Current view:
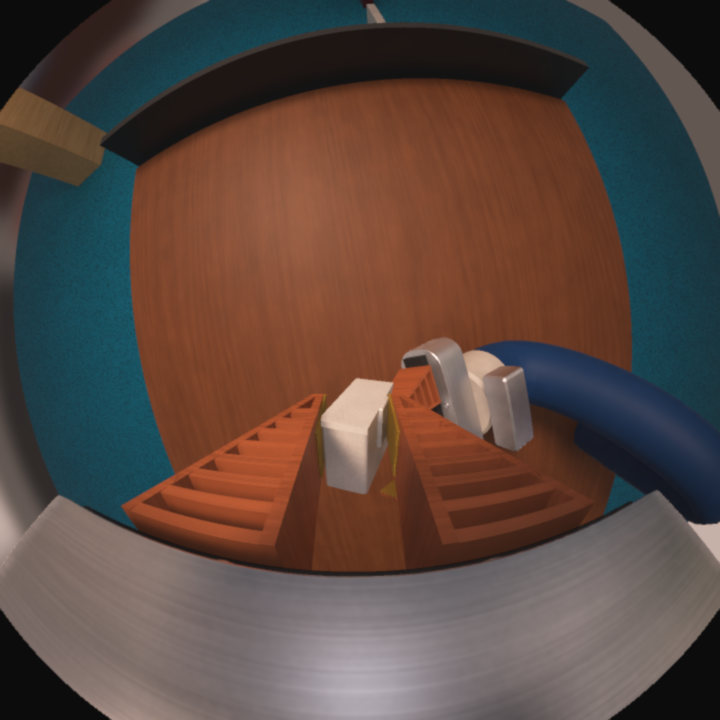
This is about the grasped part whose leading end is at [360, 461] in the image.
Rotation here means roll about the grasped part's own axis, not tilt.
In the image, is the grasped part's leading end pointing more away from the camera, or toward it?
away
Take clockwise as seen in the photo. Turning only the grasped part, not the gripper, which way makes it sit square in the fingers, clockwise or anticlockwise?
anticlockwise
